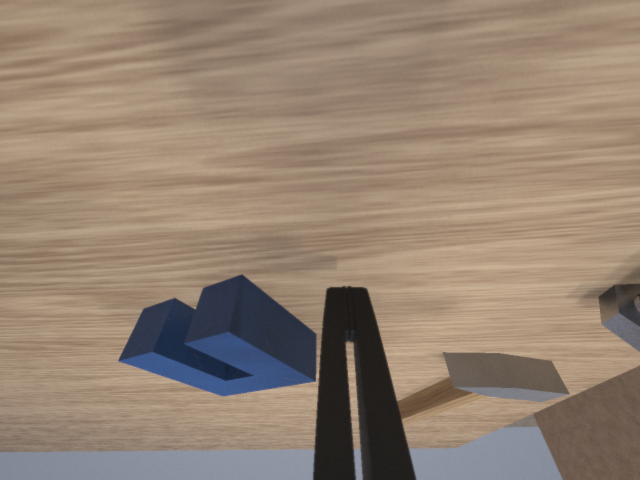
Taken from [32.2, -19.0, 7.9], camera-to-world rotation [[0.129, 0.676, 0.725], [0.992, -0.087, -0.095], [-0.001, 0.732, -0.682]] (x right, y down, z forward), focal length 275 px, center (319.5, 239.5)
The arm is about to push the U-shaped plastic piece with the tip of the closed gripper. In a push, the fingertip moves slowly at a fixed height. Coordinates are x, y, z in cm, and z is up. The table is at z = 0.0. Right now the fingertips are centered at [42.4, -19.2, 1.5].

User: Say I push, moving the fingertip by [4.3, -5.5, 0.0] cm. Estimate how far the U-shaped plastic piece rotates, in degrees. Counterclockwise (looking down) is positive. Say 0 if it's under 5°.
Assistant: 0

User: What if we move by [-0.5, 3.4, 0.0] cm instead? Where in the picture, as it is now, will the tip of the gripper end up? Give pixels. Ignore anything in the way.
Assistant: [428, 279]

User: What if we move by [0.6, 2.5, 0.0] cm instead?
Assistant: [403, 295]

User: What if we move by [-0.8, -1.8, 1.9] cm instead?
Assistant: [297, 327]

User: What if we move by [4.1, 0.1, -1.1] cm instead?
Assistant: [350, 314]

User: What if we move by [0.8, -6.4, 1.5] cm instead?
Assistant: [201, 341]
